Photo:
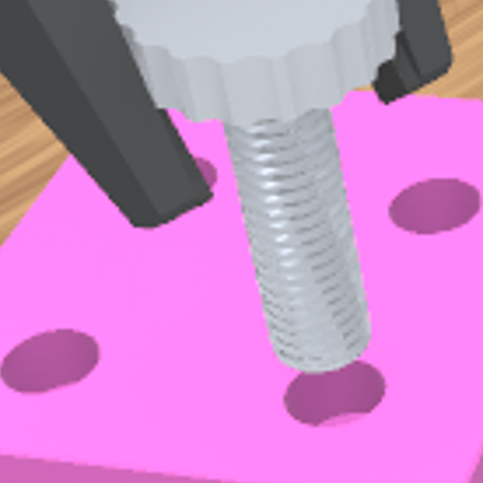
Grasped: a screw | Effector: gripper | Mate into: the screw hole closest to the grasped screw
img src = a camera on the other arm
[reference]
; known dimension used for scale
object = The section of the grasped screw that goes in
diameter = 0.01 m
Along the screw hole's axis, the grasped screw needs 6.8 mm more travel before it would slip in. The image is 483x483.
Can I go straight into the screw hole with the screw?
No. Tilt the screw's rear end 4° away from the camera, pivoting on its tip. Then slide it straight in.
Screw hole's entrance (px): x=335, y=392
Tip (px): x=322, y=340
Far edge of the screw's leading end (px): x=314, y=308
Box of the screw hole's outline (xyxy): [283, 359, 386, 426]
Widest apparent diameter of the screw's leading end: 99 px
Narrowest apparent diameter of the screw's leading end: 65 px
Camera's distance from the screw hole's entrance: 23.6 cm
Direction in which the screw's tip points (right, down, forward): [0.01, 0.70, 0.71]
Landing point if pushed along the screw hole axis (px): x=334, y=391
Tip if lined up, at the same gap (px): x=322, y=341
